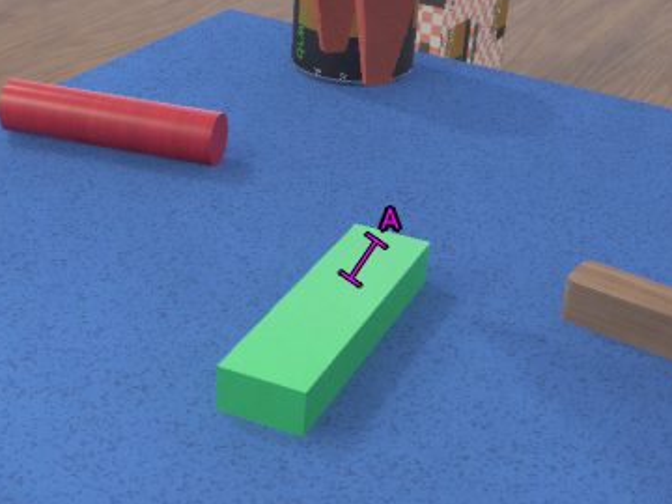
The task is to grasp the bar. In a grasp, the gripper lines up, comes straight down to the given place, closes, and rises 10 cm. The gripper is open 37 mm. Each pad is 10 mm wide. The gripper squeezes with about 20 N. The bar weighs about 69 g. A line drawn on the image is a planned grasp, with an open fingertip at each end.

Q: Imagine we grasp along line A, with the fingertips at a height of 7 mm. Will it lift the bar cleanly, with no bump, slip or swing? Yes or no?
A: No
